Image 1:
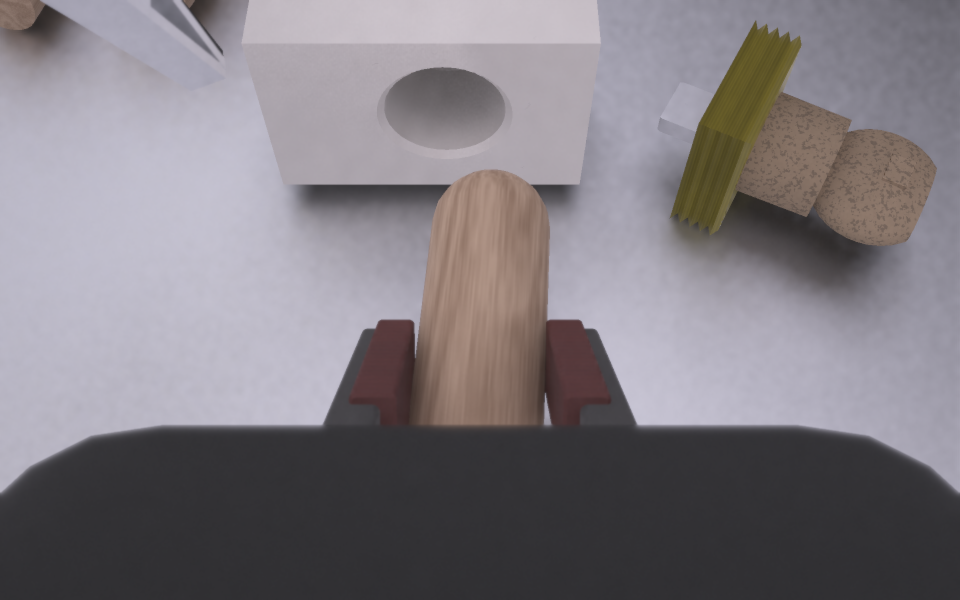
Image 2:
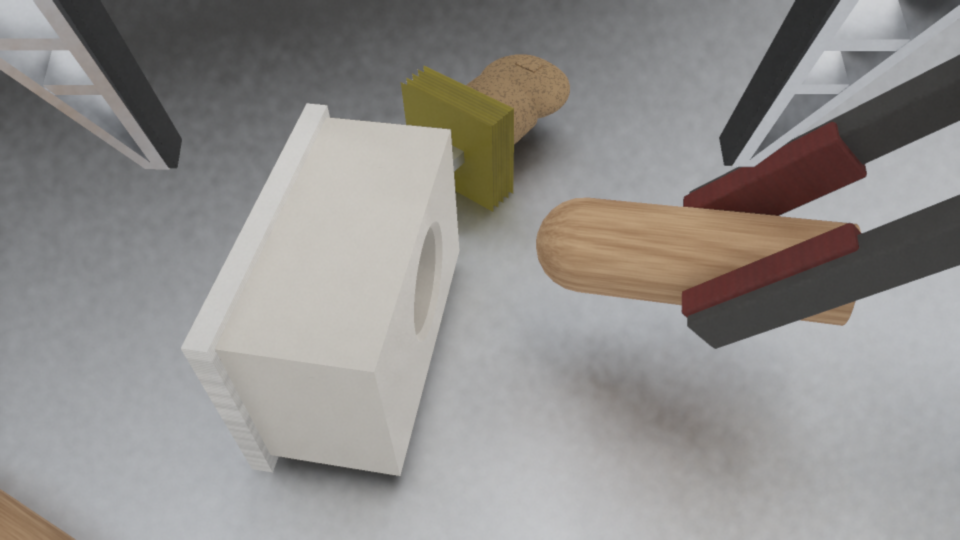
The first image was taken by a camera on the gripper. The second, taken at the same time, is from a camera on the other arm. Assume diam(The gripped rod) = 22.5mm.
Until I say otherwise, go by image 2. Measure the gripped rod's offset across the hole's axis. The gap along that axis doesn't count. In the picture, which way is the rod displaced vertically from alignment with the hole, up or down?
Up
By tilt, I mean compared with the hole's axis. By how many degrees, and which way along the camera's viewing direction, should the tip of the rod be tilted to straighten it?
6° toward the camera
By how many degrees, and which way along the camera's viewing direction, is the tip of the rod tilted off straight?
6° away from the camera
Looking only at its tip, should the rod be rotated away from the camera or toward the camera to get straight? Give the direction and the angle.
Toward the camera, 6°
